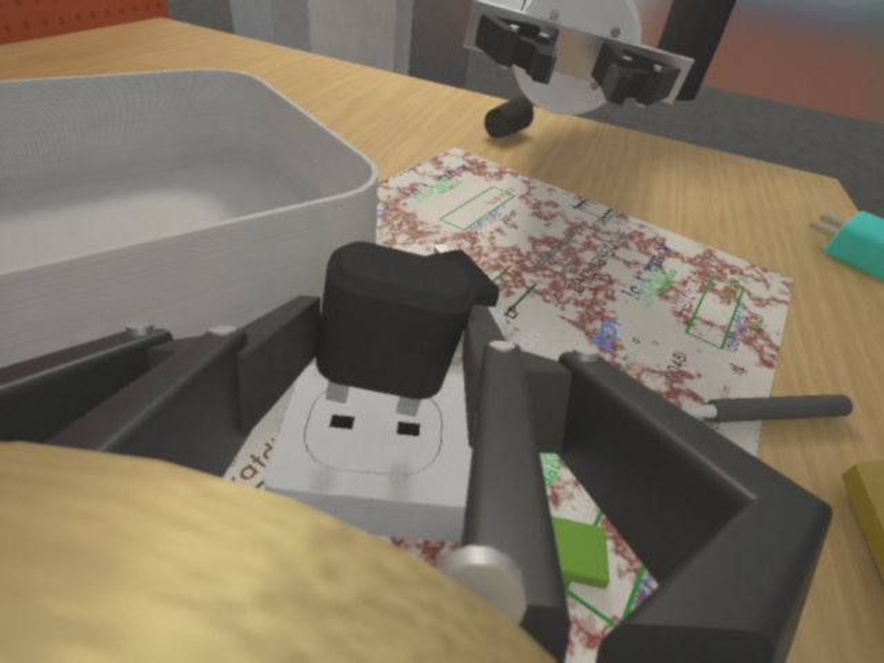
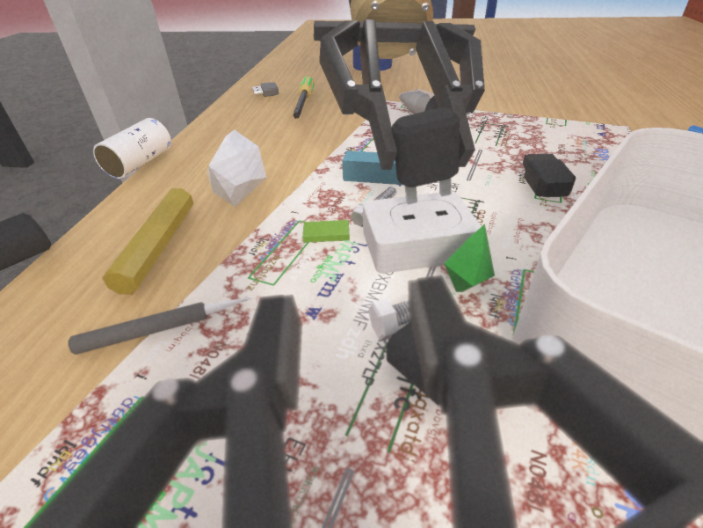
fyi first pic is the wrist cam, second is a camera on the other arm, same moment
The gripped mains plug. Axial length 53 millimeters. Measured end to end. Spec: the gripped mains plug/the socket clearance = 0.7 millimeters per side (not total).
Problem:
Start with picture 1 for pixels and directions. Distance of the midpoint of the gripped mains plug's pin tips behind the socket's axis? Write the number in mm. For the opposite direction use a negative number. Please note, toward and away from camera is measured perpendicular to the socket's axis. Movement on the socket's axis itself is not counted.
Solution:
-1
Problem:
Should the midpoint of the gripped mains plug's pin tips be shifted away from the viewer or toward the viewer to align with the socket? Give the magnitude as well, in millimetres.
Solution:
1 mm away
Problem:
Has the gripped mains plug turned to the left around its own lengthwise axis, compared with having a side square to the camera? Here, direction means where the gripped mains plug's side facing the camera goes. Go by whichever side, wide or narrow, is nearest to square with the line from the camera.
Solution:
no
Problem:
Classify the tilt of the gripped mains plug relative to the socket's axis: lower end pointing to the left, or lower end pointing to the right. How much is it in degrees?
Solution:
8° left
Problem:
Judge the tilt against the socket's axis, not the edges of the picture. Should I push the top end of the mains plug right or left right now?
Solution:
Left
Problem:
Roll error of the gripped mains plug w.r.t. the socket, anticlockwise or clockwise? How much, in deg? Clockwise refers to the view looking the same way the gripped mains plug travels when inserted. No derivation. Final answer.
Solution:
0°
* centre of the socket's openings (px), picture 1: x=375, y=425
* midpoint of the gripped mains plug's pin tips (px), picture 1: x=371, y=404
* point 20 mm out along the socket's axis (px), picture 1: x=377, y=385
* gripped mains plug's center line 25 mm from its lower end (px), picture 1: x=385, y=349
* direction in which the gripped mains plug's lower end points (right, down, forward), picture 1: [-0.25, 0.72, 0.65]
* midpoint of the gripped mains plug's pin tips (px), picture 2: x=428, y=198
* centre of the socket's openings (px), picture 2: x=425, y=215
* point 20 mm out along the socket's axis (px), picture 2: x=428, y=187
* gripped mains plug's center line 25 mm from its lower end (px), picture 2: x=427, y=163
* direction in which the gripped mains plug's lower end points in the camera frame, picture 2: [0.16, 0.74, 0.66]
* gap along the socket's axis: 12 mm
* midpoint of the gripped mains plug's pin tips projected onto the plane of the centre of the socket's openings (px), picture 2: x=427, y=214
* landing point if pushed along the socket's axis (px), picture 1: x=370, y=427
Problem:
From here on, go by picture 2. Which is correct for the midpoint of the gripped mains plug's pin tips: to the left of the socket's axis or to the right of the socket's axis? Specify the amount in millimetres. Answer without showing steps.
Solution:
1 mm right
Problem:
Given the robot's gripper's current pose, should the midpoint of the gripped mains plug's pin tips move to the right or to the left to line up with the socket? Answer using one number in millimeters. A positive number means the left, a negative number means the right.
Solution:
1
